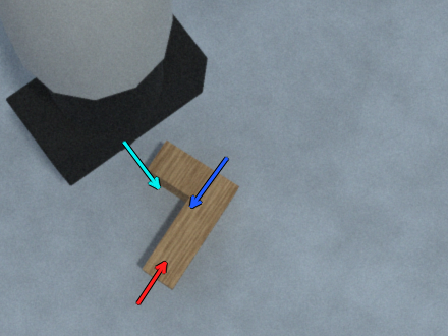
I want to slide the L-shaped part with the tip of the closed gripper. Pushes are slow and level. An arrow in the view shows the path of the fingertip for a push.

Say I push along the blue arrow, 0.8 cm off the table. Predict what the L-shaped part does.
It slides along with almost no turn.
